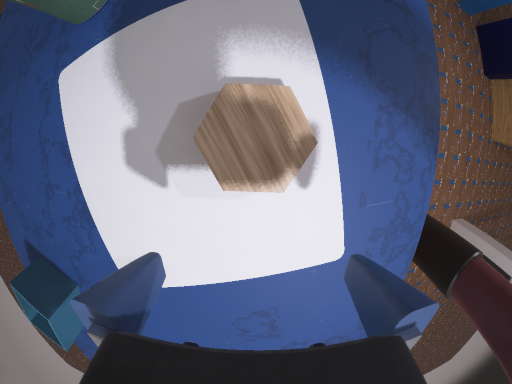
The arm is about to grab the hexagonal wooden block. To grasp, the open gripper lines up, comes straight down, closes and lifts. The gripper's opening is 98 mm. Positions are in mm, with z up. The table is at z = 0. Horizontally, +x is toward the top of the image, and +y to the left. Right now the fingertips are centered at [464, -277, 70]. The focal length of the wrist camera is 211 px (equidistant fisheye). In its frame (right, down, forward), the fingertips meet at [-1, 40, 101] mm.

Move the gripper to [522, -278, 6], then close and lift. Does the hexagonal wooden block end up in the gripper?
Yes.

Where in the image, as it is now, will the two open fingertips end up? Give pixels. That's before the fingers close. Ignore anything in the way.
[188, 143] and [325, 144]

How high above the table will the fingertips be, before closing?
6 mm
